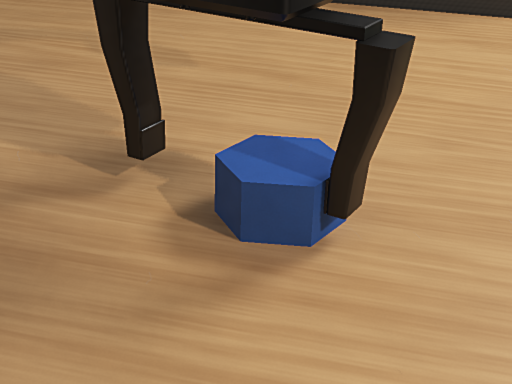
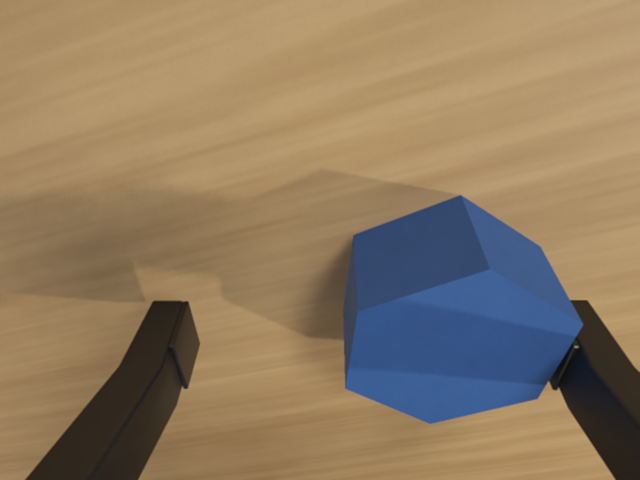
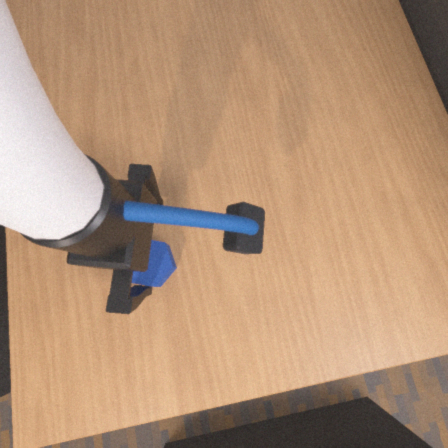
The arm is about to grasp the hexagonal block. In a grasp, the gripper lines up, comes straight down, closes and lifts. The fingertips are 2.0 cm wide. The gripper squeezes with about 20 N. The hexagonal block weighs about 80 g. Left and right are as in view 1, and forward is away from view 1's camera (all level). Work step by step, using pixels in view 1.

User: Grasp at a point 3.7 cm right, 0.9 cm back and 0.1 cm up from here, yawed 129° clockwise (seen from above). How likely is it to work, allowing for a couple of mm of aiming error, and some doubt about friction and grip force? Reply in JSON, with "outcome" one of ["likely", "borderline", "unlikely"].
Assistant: Open fingertips: [210, 200] and [407, 173]
Their height above the table: 1.7 cm
Way in: clear.
The fingers overlap it by 1.4 cm from their tips.
Width at the pads: 5.6 cm
Once gripped, the pads press on it head-on.
Weight: about 80 g
Center of mass: [281, 187], 0.5 cm horizontally from the middle of where it's gripped
The pads can hold that.
Answer: {"outcome": "likely"}
